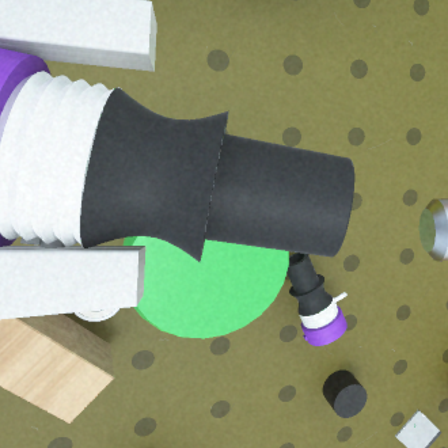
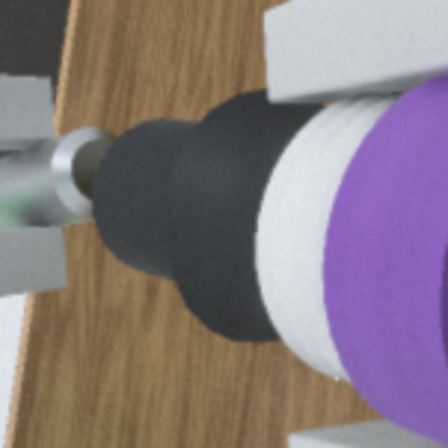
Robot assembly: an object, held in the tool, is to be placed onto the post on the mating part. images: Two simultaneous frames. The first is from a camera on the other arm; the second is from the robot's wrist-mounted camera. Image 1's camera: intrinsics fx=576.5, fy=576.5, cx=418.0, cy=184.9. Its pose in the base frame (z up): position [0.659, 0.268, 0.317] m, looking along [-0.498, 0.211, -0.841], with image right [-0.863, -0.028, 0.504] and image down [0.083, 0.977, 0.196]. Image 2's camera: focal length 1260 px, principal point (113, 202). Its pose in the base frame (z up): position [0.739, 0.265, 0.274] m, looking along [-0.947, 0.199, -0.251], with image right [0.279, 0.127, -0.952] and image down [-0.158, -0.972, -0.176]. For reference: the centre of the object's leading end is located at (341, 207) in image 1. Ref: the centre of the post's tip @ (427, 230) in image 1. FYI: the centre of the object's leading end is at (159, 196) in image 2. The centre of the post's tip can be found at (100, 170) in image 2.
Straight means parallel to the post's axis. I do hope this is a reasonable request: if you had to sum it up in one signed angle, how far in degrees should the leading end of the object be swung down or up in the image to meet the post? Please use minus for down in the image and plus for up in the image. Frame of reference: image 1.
+11°

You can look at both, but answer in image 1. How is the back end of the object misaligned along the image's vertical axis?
Tilted up

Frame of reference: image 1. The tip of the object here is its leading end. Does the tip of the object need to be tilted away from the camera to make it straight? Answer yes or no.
yes

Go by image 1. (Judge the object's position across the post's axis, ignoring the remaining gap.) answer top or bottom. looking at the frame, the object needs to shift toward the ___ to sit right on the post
bottom

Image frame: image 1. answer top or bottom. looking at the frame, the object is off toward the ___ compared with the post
top

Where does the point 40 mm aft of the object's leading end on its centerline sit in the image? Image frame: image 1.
(35, 156)

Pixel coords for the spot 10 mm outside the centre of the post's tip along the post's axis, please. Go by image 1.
(366, 233)

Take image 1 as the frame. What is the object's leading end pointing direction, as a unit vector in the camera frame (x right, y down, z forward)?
[0.93, 0.18, 0.31]

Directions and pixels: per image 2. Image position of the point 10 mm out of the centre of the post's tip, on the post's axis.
(142, 158)

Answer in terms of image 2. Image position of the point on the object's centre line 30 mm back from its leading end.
(361, 234)

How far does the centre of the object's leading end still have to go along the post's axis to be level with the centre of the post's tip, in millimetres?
14 mm

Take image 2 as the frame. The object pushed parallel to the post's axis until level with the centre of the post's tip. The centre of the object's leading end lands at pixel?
(100, 209)

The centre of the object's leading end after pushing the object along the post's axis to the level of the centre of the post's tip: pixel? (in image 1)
(427, 204)

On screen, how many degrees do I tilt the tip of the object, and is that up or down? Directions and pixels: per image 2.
12°, down

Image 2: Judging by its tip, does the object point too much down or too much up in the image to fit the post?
up

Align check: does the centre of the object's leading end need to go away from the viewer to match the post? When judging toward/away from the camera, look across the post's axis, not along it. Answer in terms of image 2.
yes
